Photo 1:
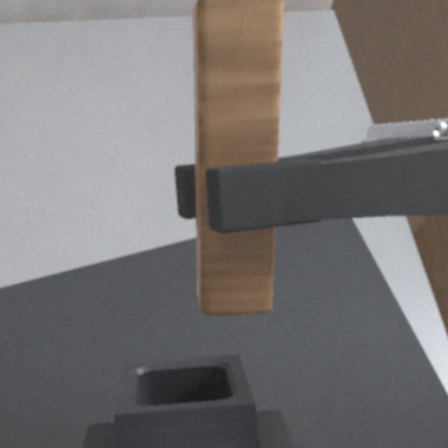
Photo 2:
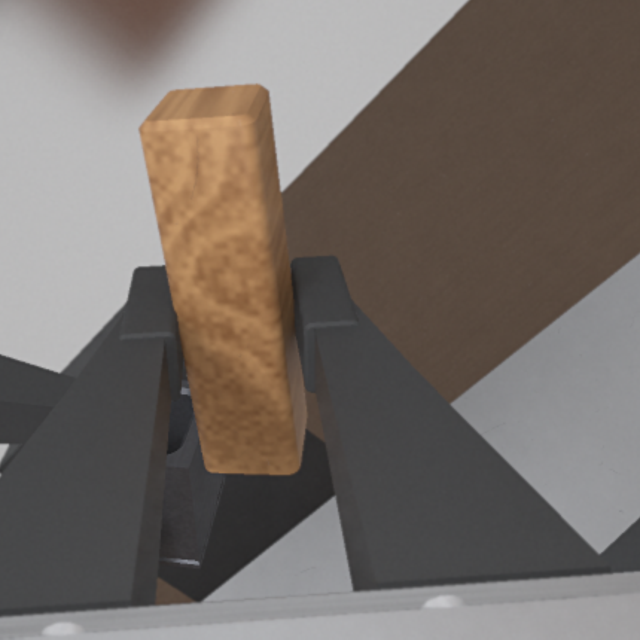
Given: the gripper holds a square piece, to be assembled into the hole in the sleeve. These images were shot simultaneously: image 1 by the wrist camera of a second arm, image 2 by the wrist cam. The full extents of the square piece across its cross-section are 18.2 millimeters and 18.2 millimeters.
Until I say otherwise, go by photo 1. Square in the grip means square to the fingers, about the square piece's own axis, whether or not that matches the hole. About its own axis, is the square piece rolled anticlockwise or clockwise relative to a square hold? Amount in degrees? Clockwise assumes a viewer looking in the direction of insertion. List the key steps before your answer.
Across its tip, its midline runs from (203, 305) to (262, 303)
Square in the fingers, that would run from (204, 307) to (261, 301)
So it's rolled about 12° clockwise
Answer: clockwise, 12 deg

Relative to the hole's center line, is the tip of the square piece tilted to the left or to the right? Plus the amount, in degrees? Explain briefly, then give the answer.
Tip at (233, 304)
50 mm back along its center line: (235, 97)
If it were straight, that would be at (224, 98)
The difference has a component of 10.5 px to the right
At about 4.33 px/mm, that's 10.5 / 4.33 = 2.4 mm
Its tail end leans asin(2.4 / 50) = 3° that way, so its tip points to the left
Answer: left, 3 deg

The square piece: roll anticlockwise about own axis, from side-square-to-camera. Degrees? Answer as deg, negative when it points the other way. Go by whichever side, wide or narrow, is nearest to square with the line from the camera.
7

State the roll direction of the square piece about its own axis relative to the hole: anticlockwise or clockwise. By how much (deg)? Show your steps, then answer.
Across its tip, its midline runs from (203, 305) to (262, 303)
Matched to the hole, that would run from (203, 305) to (262, 303)
So it's rolled about 0°
Answer: 0 deg

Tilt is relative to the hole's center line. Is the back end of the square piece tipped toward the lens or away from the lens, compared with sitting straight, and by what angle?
Toward the lens, 3°

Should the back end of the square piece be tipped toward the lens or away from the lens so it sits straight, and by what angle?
Away from the lens, 3°

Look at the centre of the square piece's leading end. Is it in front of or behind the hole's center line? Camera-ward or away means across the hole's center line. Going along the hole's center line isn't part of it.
behind

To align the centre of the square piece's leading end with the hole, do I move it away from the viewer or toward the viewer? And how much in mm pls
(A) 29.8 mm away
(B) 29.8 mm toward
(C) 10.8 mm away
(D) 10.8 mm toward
B
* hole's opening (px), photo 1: (182, 381)
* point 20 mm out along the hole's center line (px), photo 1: (175, 294)
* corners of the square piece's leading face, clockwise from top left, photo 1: (201, 296), (258, 294), (268, 313), (205, 316)
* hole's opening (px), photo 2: (143, 417)
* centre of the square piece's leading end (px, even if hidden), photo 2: (258, 443)
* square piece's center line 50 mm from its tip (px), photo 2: (222, 213)
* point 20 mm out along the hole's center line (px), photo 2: (132, 341)
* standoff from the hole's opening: 8.3 mm
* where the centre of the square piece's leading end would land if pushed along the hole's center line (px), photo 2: (260, 476)
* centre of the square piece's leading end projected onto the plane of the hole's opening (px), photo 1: (234, 334)
